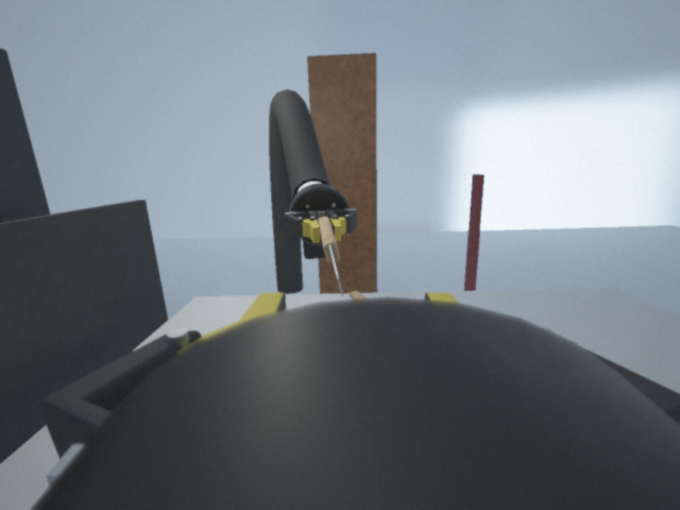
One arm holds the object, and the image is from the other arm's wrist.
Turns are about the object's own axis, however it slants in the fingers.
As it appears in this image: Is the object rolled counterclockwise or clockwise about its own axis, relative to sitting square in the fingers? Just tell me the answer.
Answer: Counterclockwise
